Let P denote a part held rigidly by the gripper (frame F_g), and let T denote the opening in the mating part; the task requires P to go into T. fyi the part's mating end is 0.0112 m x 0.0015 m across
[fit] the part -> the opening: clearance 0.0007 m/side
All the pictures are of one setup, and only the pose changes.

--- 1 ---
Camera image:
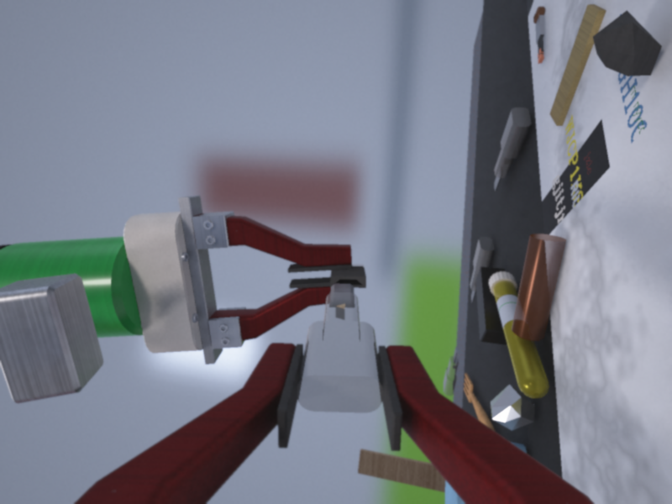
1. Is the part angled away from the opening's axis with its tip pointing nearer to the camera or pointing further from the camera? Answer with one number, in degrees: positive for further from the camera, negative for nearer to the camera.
-6

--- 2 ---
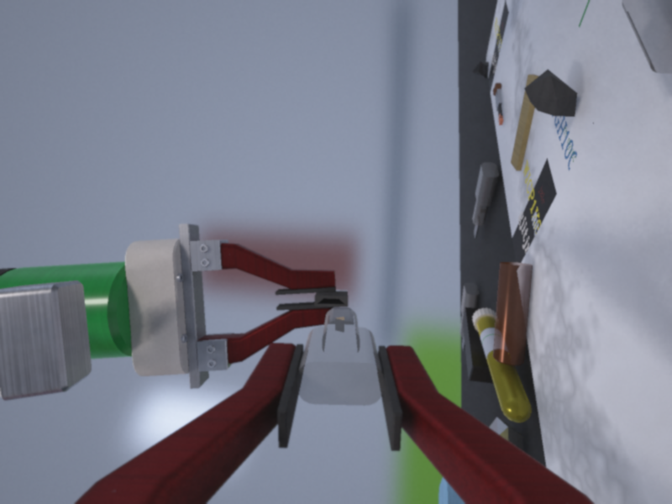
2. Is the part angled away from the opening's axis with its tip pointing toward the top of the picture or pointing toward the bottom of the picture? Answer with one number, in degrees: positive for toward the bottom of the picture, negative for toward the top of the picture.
-6

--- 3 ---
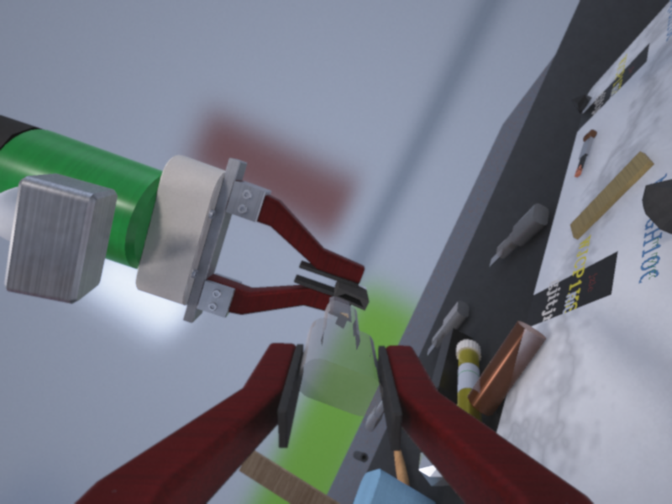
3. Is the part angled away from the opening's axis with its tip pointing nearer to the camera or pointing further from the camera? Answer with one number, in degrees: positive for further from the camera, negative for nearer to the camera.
0

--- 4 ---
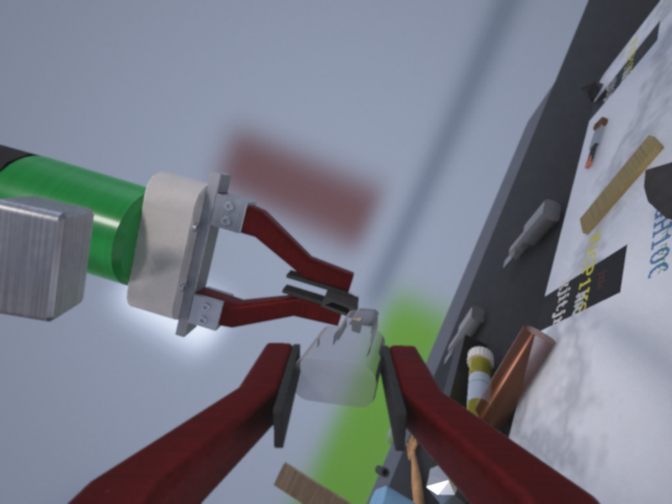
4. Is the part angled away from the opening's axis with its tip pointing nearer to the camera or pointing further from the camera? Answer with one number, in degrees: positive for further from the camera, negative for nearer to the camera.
+2
